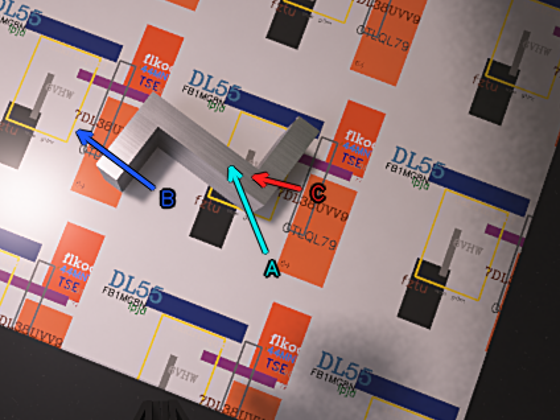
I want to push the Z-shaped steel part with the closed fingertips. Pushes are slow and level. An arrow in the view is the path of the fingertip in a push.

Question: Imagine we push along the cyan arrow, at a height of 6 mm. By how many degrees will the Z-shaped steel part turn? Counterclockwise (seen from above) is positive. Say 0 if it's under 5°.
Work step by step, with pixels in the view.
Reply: The push goes from [265, 251] to [231, 168].
In the view, it goes mostly up.
The center of mass is at [204, 157]. Projected to the push's height, it's at [201, 162].
The push's line passes right of the center of mass.
Pushing up, right of the center of mass, turns it counterclockwise.
Answer: 17
